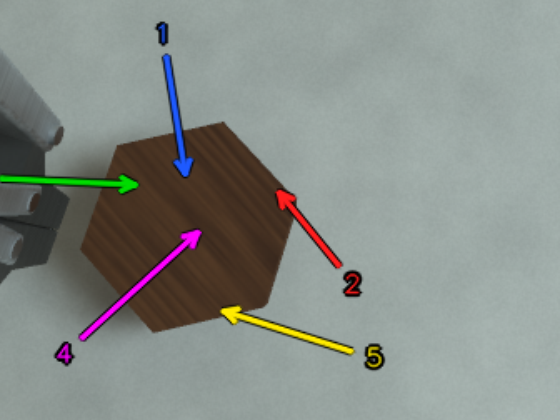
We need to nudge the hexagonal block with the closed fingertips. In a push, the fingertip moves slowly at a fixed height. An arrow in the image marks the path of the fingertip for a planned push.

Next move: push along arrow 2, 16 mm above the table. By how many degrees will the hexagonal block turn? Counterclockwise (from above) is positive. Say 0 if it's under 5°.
14
